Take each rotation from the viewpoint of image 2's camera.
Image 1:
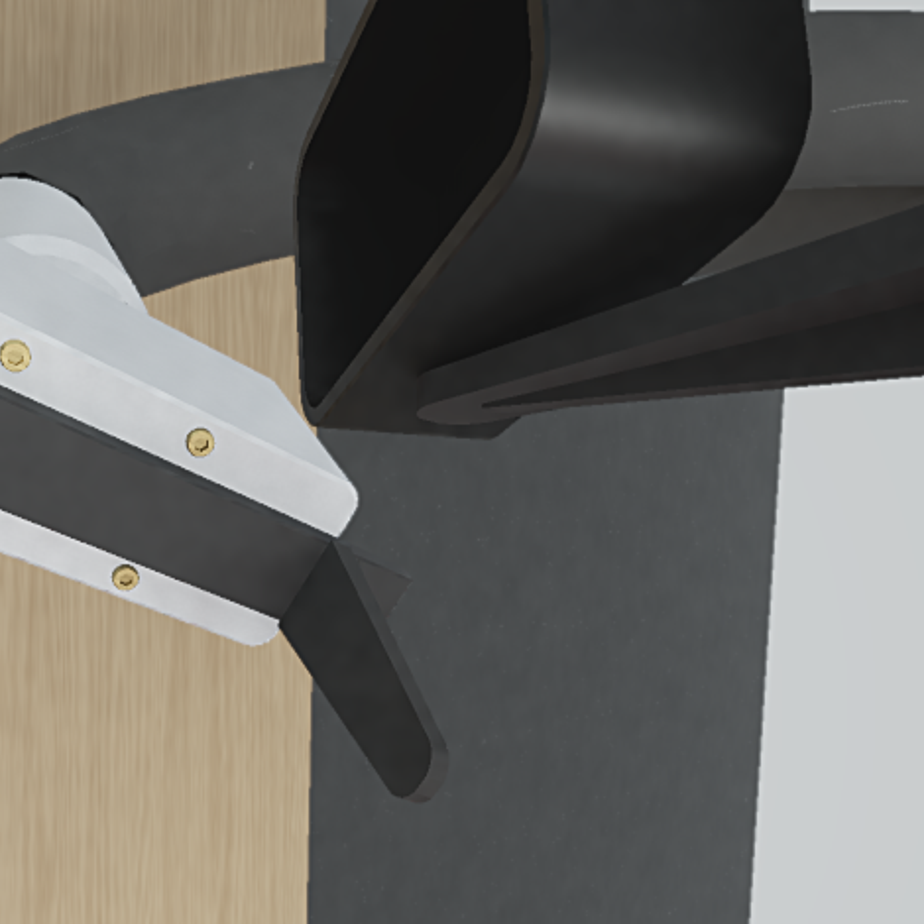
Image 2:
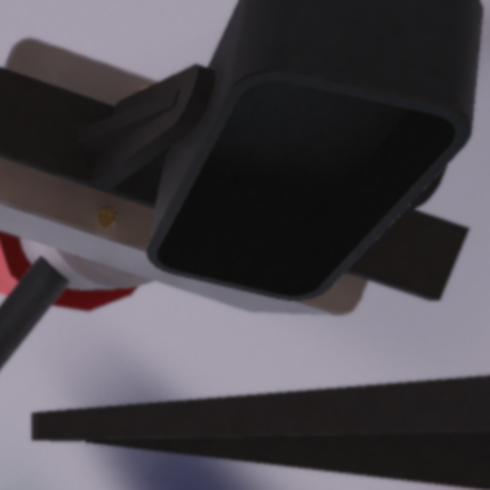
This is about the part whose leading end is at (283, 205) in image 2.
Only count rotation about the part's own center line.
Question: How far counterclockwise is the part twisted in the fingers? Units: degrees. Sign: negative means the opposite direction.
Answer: 8

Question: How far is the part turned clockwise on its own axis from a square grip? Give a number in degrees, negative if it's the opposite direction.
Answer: -8
